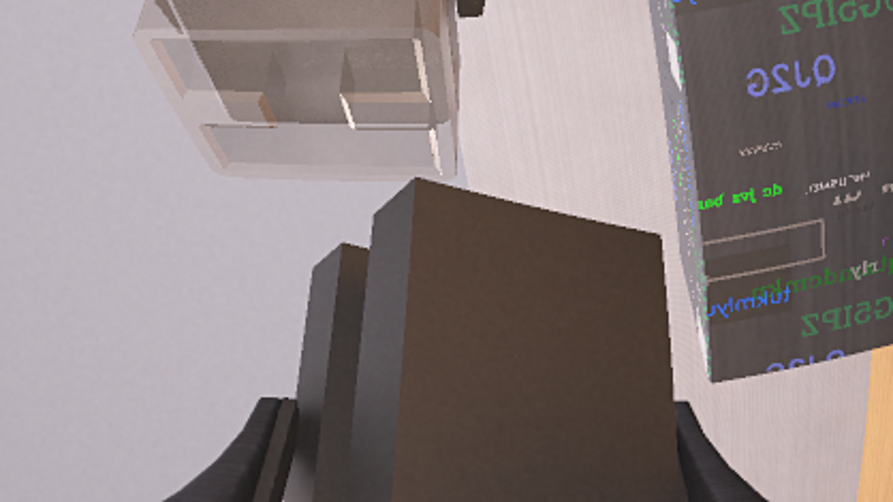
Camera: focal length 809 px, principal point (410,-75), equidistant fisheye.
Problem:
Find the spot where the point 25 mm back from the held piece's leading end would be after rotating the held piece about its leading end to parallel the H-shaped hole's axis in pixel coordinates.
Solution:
(472,452)

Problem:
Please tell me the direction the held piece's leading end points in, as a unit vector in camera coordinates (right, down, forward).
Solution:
[0.07, -0.70, 0.71]

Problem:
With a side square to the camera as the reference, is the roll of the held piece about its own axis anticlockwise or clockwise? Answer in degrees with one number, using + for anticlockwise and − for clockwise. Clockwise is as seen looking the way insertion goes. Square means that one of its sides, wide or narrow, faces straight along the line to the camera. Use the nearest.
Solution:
-28

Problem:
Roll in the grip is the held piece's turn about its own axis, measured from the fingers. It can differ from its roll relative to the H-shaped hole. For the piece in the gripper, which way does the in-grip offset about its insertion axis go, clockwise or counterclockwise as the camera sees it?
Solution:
clockwise

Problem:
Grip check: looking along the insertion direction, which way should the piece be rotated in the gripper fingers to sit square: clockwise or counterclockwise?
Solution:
Counterclockwise

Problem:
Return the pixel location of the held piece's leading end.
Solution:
(477,257)

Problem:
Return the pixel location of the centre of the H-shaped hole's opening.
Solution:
(306,116)

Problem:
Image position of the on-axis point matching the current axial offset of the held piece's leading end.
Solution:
(287,246)

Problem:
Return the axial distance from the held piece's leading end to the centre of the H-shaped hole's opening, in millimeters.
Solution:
20 mm

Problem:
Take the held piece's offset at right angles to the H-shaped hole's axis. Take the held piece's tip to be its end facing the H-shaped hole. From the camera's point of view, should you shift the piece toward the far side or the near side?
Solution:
The far side

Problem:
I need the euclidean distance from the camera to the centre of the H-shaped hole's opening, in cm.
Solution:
11.4 cm

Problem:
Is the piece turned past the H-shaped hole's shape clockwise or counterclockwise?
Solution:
clockwise

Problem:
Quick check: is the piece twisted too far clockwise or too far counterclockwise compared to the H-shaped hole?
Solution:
clockwise

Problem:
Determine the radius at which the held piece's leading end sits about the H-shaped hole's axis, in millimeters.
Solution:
24 mm
